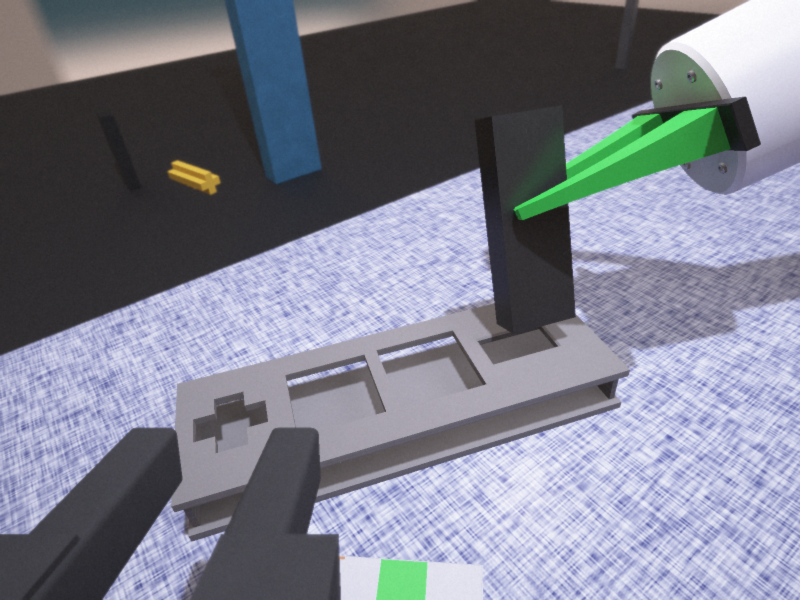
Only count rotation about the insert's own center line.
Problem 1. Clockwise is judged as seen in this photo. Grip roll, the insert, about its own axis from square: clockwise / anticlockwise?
anticlockwise
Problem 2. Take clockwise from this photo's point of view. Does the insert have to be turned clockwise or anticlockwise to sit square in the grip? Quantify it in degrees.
20.6 degrees clockwise
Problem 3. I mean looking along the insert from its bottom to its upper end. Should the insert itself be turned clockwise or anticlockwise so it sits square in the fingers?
anticlockwise
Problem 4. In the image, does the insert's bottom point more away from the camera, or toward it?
away
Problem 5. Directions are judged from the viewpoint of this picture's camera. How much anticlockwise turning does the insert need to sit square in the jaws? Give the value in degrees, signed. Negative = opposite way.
-20.6
